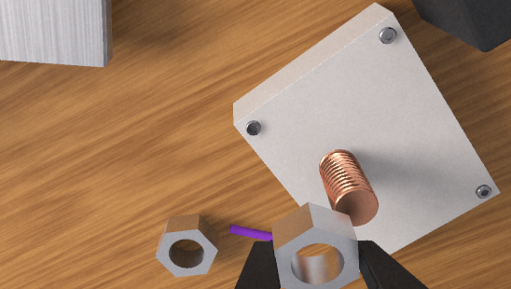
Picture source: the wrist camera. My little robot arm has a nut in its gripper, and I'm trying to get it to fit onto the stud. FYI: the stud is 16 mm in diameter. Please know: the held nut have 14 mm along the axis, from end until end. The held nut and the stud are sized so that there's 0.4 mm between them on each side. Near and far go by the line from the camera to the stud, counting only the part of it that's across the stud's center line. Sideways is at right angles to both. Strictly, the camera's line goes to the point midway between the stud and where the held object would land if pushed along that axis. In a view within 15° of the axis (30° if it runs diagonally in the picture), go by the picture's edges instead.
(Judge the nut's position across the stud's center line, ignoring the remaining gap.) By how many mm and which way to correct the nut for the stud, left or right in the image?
17.3 mm right
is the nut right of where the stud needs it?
no
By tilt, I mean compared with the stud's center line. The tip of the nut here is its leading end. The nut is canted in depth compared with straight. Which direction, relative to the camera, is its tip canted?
Toward the camera
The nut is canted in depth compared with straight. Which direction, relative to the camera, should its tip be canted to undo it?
Away from the camera
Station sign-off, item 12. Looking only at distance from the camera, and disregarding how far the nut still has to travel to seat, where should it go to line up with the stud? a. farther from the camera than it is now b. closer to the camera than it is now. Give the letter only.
b
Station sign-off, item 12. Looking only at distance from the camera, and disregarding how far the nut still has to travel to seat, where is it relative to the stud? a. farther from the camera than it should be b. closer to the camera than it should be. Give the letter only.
a
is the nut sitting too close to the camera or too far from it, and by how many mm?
too far from the camera, 1.4 mm
